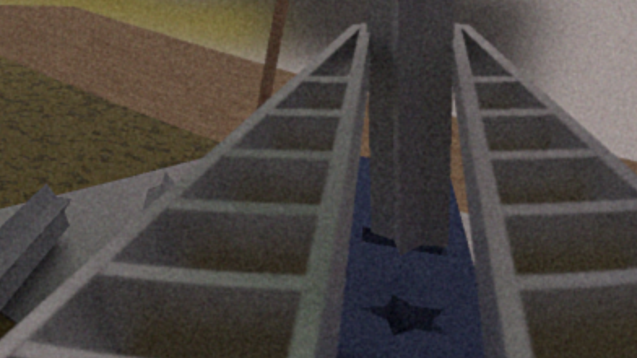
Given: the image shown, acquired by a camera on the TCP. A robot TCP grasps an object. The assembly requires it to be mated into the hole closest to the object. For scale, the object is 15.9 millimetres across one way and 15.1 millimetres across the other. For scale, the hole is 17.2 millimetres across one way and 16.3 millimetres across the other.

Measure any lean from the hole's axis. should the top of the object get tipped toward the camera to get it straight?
no
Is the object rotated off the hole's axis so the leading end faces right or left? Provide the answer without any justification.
Right
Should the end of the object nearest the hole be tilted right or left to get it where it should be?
left
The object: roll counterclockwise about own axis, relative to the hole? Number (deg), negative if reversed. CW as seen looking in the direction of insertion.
0
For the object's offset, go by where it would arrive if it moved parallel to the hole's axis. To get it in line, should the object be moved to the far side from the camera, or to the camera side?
To the camera side, 12.8 mm.
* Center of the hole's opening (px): (407, 316)
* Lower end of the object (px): (413, 232)
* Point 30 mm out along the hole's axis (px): (441, 169)
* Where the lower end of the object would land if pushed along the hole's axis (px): (401, 286)
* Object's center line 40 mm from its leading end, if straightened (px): (455, 38)
